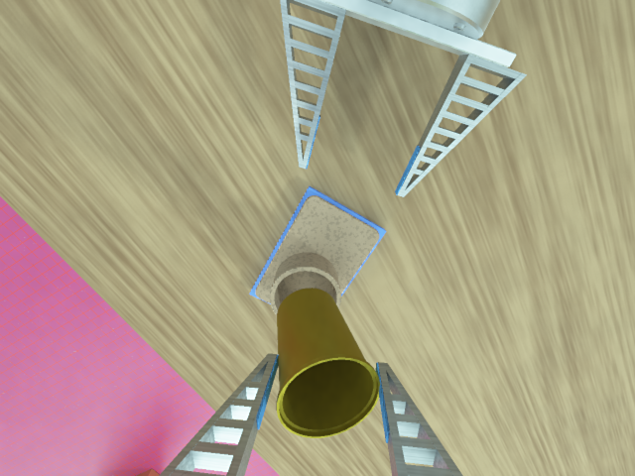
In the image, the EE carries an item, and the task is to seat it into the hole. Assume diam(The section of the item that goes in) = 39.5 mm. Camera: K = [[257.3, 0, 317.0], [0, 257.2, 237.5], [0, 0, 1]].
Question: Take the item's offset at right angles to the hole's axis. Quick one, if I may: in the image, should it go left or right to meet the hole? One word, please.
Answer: left

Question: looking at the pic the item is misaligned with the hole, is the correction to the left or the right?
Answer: to the left

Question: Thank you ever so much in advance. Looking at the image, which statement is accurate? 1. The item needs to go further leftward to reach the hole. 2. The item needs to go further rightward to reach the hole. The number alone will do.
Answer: 1

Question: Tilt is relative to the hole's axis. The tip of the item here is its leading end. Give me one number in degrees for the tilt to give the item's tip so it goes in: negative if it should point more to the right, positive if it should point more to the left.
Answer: -10°

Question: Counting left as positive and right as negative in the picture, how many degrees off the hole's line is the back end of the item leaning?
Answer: -10°

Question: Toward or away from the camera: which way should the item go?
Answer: Away from the camera
